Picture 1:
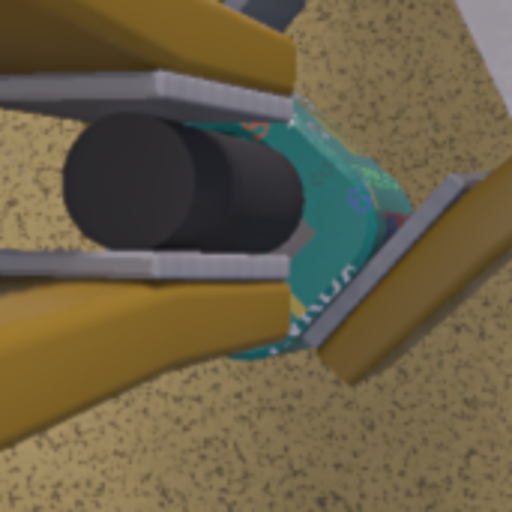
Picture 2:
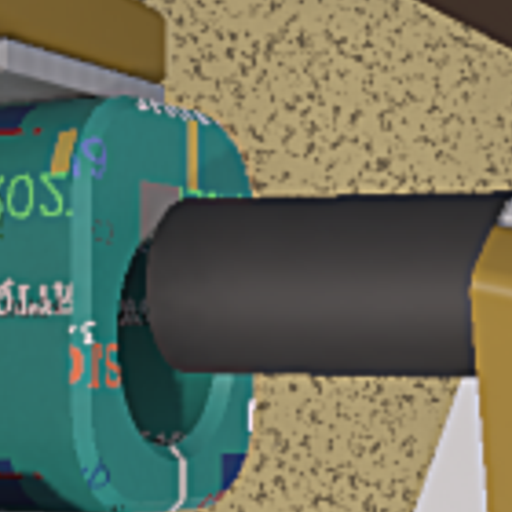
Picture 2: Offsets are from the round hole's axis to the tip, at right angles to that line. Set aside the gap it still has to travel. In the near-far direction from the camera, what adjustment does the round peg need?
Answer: Move it farther from the camera.

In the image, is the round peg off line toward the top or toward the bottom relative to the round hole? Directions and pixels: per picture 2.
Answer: Toward the top

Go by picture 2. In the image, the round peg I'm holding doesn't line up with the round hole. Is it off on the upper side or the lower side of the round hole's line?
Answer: upper

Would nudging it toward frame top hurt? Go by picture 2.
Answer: Yes
